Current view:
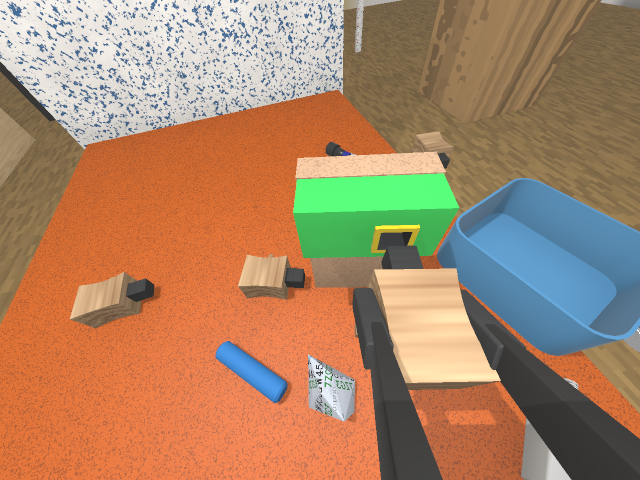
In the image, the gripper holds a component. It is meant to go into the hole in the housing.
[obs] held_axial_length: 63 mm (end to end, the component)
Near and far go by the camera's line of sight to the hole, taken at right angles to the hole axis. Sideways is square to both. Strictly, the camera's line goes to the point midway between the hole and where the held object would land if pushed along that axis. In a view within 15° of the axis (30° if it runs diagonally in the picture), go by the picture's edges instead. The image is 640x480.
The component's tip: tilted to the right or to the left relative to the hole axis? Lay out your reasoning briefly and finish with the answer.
Tip at (397, 253)
50 mm back along its center line: (422, 350)
If it were straight, that would be at (418, 350)
The difference has a component of 4.2 px to the right
At about 2.47 px/mm, that's 4.2 / 2.47 = 1.7 mm
Its back end leans asin(1.7 / 50) = 2° that way, so its tip points to the left
=> left
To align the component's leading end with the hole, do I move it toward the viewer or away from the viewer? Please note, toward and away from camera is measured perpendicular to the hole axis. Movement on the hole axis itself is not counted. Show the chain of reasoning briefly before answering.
Tip at (397, 253), hole at (393, 241)
Gap along the axis ≈ 11.1 mm
Pushed straight in, it lands at (394, 237)
Its miss has a component of 3.9 px toward the viewer
Scale that way ≈ 0.97 px/mm
Offset = 3.9 / 0.97 = 4.0 mm
=> away
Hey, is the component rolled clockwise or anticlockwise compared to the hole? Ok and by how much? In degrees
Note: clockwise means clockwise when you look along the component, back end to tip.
clockwise, 4 degrees
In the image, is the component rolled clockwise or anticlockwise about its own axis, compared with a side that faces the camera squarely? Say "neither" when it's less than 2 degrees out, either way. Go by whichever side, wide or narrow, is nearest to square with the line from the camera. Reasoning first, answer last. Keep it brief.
Across its tip, its midline runs from (384, 253) to (411, 253)
Square to the camera, that would run from (384, 256) to (411, 250)
So it's rolled about 22° clockwise
=> clockwise
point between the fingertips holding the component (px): (408, 299)
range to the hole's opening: 14.8 cm
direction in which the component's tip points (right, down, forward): [-0.02, -0.81, 0.59]
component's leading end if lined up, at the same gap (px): (397, 257)
